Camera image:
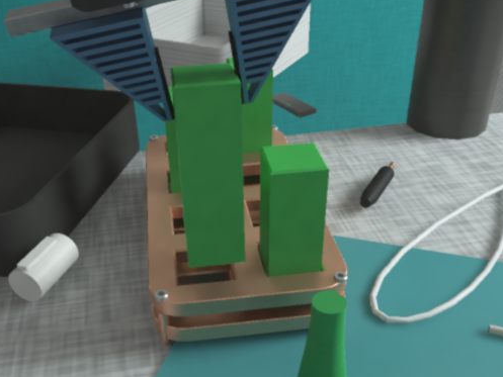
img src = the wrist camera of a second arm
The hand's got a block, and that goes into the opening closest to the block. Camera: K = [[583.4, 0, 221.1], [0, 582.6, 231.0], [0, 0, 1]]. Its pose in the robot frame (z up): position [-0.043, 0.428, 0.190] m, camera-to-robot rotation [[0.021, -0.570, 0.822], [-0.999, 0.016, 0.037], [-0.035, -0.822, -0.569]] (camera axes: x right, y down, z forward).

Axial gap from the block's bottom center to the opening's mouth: 11.6 mm

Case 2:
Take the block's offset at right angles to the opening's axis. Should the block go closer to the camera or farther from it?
Farther

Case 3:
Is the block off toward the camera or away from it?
toward

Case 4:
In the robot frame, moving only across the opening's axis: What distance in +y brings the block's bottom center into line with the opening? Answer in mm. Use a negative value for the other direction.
5.3
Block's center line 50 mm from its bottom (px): (208, 144)

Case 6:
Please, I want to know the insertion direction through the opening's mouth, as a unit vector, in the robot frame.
[0.00, 0.00, -1.00]

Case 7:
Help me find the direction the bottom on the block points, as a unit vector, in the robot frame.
[-0.05, -0.01, -1.00]
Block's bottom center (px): (214, 250)

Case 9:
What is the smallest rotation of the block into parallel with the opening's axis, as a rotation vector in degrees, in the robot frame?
[1, -3, 0]
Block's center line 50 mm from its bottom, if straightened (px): (209, 147)

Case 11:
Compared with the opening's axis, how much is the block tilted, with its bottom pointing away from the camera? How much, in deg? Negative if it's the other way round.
-2.9

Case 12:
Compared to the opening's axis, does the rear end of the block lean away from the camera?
Yes
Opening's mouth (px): (204, 264)

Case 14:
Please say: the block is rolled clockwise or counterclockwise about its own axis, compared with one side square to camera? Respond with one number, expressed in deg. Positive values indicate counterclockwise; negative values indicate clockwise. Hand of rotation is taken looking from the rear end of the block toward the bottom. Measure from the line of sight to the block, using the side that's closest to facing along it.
4.2
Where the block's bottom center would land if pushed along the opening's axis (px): (215, 271)
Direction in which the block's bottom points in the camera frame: [0.04, 0.85, 0.53]
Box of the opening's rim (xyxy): [175, 245, 235, 284]
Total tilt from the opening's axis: 2.9°
